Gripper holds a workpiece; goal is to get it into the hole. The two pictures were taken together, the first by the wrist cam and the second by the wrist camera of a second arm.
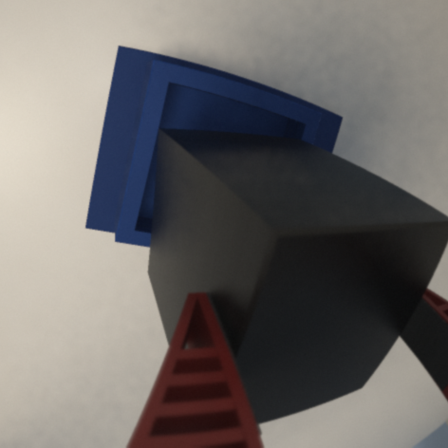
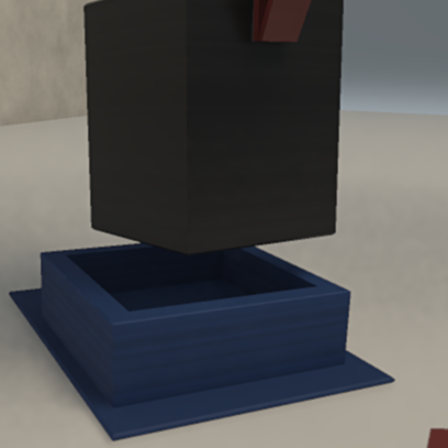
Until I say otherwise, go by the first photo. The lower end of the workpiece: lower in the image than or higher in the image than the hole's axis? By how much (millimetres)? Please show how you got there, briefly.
Leading end at (225, 205), hole at (223, 175)
Gap along the axis ≈ 11.6 mm
Pushed straight in, it lands at (216, 194)
Its miss has a component of 18.9 px toward the bottom of the picture
Scale that way ≈ 2.38 px/mm
Offset = 18.9 / 2.38 = 7.9 mm
Final answer: lower, 7.9 mm
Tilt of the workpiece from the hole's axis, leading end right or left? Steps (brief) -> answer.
Leading end at (225, 205)
50 mm back along its center line: (297, 288)
If it were straight, that would be at (286, 287)
The difference has a component of 12.3 px right
At about 3.32 px/mm, that's 12.3 / 3.32 = 3.7 mm
Its rear end leans asin(3.7 / 50) = 4° that way, so its leading end points left
Final answer: left
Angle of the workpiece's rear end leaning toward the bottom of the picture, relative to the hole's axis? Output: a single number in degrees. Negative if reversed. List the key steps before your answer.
Leading end at (225, 205)
50 mm back along its center line: (297, 288)
If it were straight, that would be at (286, 287)
The difference has a component of 3.0 px toward the bottom of the picture
At about 3.48 px/mm, that's 3.0 / 3.48 = 0.9 mm
Its rear end leans asin(0.9 / 50) = 1° that way, so its leading end points toward the top of the picture
Final answer: 1
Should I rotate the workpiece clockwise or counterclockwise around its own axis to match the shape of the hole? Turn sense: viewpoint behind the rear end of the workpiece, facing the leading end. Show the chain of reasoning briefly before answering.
Across its leading end, its midline runs from (213, 266) to (235, 134)
Matched to the hole, that would run from (203, 266) to (246, 136)
So it's rolled about 10° counterclockwise
Final answer: clockwise
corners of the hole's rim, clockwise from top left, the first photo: (168, 81), (306, 124), (260, 251), (134, 230)
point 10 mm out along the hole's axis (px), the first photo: (232, 184)
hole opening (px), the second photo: (183, 269)
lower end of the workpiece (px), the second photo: (209, 232)
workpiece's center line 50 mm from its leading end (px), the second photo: (209, 68)
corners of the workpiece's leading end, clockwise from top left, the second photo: (94, 229), (224, 215), (332, 235), (188, 255)
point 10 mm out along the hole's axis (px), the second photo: (184, 239)
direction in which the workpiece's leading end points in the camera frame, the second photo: [0.01, 0.98, 0.20]
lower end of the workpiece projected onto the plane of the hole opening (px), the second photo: (208, 267)
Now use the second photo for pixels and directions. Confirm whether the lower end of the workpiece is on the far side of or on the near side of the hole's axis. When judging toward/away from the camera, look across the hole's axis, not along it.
far side
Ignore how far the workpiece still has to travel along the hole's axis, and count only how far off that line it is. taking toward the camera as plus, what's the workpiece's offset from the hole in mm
-2.9 mm
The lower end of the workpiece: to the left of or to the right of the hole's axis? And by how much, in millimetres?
right, 7.8 mm
